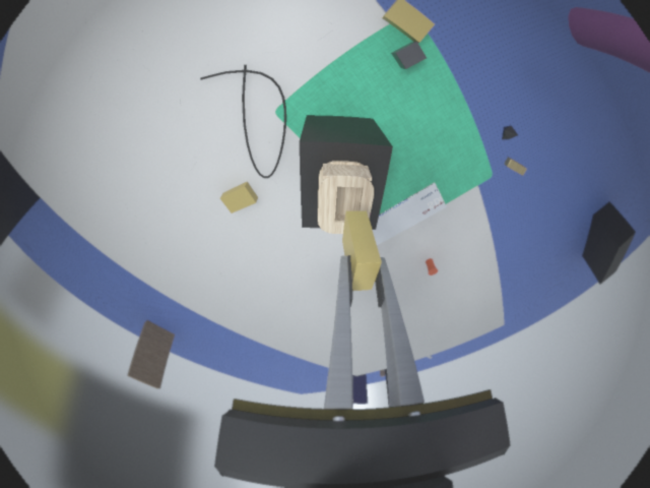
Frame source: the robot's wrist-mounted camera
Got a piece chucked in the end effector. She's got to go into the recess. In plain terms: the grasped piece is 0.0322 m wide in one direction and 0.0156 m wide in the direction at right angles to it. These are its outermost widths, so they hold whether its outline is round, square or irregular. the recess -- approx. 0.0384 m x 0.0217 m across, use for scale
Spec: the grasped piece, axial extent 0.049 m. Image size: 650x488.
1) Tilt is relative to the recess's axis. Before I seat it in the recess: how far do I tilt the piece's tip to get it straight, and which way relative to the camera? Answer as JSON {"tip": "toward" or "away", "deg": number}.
{"tip": "away", "deg": 4.0}
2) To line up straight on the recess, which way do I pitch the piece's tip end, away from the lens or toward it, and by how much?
Away from the lens, 4.0°
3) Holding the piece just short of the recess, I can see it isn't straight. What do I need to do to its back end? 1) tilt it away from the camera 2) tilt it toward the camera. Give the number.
2
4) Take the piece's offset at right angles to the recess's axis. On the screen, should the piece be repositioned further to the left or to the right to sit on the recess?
It should be repositioned further to the left.
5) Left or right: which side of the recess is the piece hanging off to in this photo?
right
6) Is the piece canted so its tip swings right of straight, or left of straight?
Left
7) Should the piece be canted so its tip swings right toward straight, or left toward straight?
Right
